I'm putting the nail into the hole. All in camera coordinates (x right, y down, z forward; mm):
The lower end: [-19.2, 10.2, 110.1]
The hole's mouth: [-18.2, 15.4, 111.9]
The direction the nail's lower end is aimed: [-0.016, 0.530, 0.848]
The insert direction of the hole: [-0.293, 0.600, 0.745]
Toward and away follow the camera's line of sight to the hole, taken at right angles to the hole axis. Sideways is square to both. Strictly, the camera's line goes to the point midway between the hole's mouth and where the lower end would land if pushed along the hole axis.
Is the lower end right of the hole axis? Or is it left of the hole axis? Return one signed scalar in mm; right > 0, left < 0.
-2.8

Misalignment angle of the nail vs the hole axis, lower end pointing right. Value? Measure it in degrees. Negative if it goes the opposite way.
15

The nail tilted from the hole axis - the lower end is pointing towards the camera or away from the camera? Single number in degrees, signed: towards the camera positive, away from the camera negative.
-10

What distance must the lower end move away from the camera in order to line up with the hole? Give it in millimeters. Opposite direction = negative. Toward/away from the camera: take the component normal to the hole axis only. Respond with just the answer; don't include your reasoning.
-2.6
